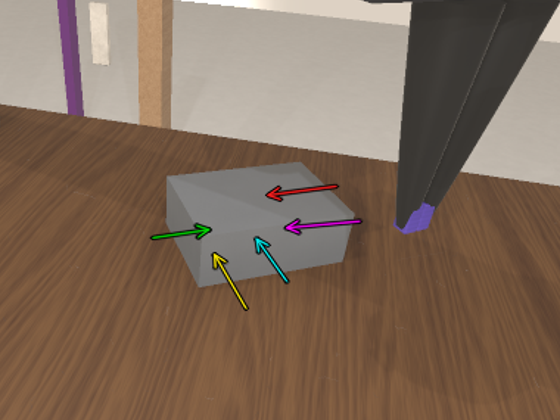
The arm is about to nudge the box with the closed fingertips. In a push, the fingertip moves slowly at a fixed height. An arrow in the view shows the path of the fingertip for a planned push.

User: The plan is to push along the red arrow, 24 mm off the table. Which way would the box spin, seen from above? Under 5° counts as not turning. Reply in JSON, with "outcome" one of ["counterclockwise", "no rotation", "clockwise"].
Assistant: {"outcome": "counterclockwise"}
